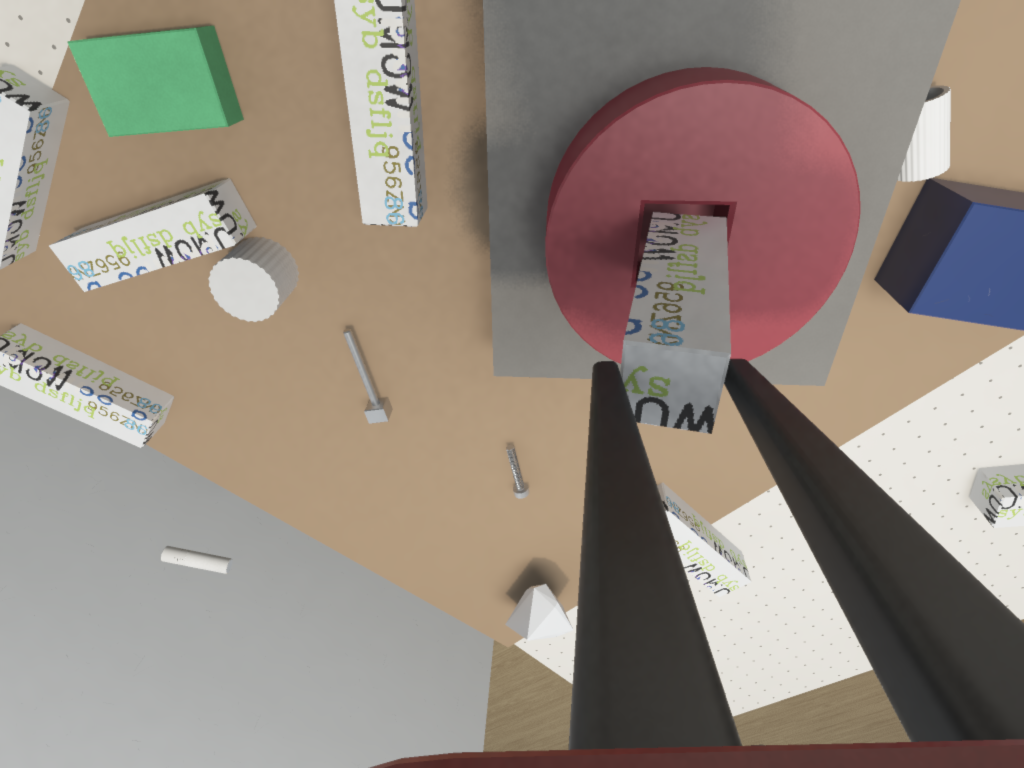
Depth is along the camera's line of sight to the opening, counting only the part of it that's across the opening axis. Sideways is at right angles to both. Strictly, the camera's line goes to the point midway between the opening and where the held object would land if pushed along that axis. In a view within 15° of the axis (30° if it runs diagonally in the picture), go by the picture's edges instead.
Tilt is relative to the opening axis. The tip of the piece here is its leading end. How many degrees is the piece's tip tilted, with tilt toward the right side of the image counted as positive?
11°
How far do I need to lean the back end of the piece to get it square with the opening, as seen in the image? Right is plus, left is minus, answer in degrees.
11°
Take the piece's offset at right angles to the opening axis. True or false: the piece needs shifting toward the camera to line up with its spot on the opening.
False
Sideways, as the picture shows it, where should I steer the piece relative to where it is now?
Further left
